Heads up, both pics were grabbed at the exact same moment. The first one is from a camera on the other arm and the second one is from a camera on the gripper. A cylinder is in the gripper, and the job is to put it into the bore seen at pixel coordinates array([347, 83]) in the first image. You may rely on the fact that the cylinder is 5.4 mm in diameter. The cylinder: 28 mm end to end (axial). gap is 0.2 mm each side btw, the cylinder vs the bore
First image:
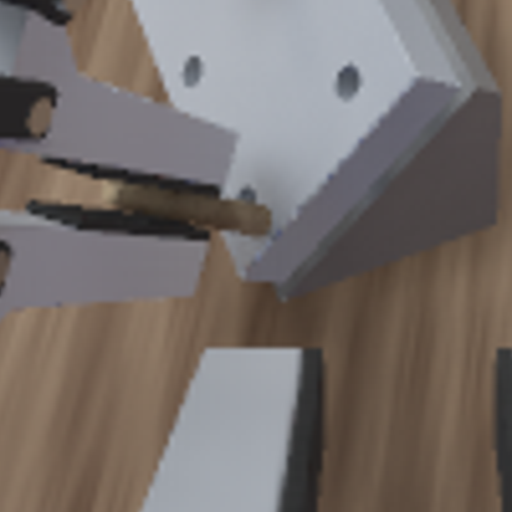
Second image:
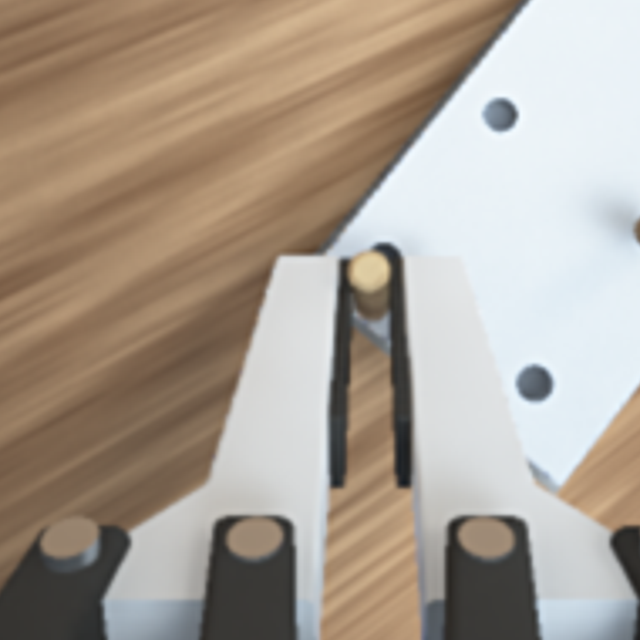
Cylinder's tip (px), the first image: (265, 222)
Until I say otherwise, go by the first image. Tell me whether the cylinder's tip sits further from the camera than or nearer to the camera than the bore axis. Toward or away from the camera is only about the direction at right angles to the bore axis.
Further
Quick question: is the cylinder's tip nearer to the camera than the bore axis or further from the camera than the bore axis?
Further
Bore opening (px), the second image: (534, 383)
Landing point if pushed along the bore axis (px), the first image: (268, 223)
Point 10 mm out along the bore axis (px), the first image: (298, 72)
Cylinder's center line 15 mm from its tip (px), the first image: (182, 204)
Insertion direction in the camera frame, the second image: [0.08, 0.16, 0.98]
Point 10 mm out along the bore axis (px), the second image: (541, 391)
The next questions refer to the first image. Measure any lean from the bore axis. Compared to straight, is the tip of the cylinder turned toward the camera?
Yes
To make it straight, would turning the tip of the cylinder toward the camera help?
No
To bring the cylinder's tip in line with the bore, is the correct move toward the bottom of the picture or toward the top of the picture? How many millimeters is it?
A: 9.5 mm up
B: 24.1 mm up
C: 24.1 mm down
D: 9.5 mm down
B
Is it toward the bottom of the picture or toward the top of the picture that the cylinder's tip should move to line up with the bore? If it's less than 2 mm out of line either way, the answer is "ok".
Up
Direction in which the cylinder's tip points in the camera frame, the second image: [0.02, 0.34, 0.94]
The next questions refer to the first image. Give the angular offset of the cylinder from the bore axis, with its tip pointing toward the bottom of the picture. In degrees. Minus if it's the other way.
4
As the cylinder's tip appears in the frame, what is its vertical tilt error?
Tip tilted down
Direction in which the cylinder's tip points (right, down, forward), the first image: [0.82, 0.21, 0.53]
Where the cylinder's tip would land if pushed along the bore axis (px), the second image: (372, 305)
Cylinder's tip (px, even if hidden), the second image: (372, 305)
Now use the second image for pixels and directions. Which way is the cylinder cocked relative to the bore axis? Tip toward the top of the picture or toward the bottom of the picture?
Down
